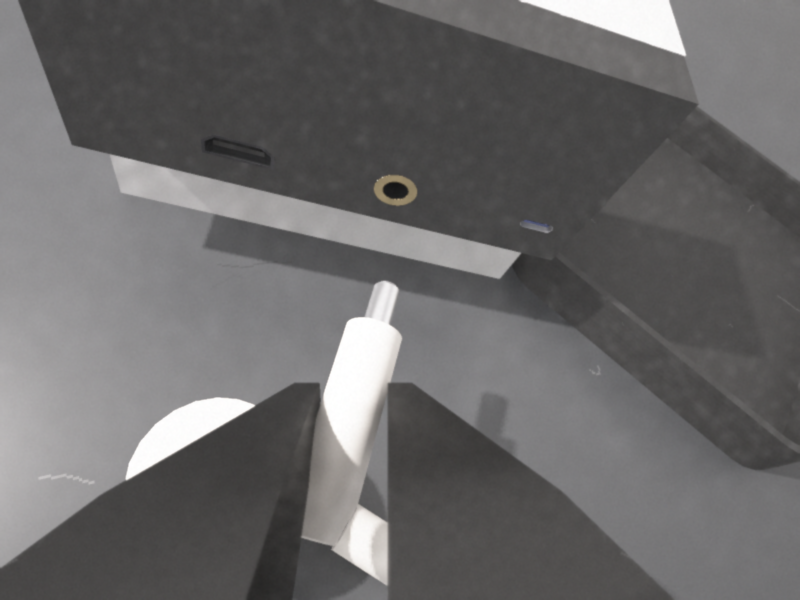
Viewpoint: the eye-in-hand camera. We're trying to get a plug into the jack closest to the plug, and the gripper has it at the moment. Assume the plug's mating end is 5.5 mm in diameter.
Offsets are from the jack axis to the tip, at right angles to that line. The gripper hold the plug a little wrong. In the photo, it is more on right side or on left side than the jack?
Right side

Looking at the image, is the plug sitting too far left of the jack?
No

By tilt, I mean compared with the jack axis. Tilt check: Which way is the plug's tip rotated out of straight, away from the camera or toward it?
The tip is rotated 2° toward the camera.

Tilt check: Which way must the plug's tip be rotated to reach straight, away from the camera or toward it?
The tip must be rotated 2° away from the camera.

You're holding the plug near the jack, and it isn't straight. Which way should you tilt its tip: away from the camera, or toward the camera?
away

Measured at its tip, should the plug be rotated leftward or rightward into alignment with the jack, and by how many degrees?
Leftward, 9°
